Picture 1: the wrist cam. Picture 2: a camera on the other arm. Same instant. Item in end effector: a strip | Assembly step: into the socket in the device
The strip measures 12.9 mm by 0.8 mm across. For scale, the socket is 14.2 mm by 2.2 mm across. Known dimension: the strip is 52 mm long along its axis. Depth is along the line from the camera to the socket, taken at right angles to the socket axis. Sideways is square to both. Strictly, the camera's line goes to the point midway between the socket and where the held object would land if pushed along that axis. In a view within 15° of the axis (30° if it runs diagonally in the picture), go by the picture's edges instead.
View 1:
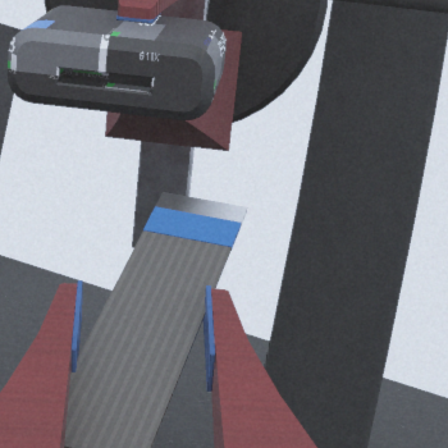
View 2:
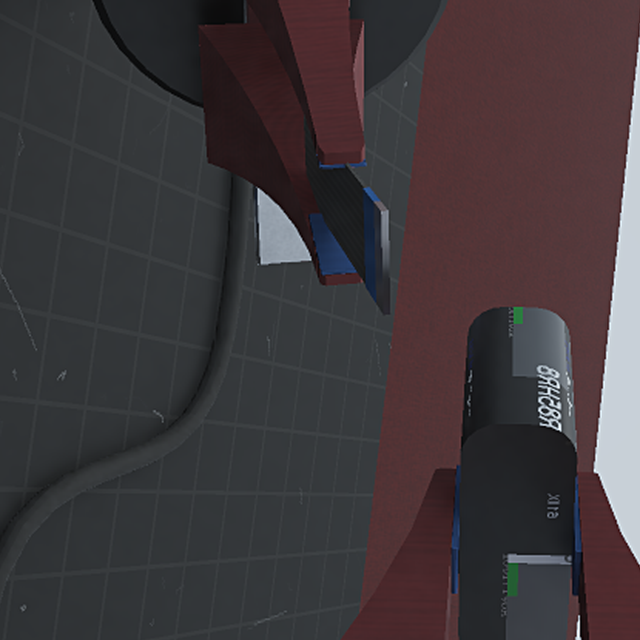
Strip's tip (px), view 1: (204, 201)
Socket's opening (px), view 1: (104, 80)
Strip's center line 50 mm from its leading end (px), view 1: (95, 439)
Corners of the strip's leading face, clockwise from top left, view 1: (162, 191), (247, 207), (247, 211), (162, 196)
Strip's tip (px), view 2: (385, 263)
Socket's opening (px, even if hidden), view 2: (509, 419)
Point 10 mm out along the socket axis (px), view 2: (509, 375)
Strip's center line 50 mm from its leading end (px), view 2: (309, 157)
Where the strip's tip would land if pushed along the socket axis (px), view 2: (381, 289)
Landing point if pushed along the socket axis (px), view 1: (208, 189)
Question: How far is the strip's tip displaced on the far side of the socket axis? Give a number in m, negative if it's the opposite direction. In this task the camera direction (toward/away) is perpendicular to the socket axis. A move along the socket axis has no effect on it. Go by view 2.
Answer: -0.0162
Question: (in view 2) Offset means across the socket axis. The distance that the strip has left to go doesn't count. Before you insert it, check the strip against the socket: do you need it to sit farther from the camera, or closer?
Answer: Farther
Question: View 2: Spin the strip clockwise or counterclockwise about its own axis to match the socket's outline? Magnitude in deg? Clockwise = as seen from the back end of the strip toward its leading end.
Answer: 0 degrees
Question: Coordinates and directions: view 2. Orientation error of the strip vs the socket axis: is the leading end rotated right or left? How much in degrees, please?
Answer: Right, 17 degrees
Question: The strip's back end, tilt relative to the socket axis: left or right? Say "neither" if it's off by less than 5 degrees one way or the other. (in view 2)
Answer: Left
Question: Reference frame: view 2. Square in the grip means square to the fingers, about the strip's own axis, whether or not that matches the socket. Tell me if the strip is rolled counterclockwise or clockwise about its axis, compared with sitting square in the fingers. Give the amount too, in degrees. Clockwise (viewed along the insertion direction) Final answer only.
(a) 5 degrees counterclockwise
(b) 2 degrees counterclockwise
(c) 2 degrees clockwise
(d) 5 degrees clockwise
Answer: b
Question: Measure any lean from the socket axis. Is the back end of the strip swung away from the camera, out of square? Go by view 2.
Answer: Yes
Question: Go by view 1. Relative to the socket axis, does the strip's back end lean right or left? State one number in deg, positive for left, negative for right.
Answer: 1
